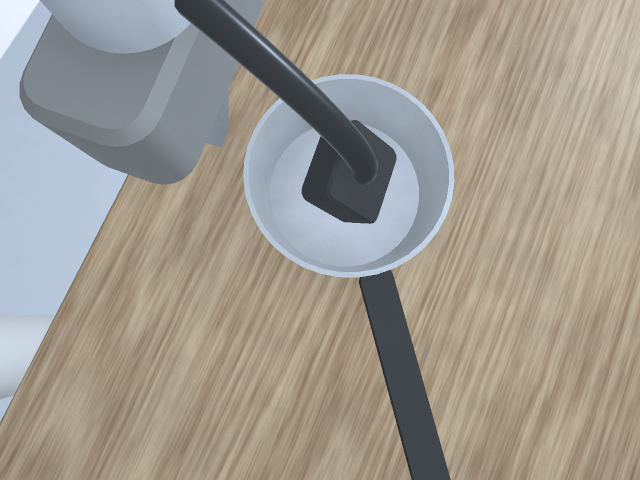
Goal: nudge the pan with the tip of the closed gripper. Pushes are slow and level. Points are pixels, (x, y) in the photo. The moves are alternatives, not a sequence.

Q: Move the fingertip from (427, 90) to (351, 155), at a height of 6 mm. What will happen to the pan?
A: It slides, and turns counterclockwise by about 20° (seen from above).

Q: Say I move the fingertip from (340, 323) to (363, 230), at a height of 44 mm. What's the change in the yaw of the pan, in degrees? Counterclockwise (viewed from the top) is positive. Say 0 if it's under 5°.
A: 8

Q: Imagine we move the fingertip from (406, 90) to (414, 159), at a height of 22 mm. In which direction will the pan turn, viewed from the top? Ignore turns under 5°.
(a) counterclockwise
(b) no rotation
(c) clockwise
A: c

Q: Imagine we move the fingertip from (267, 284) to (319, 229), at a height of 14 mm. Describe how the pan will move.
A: It slides along with almost no turn.
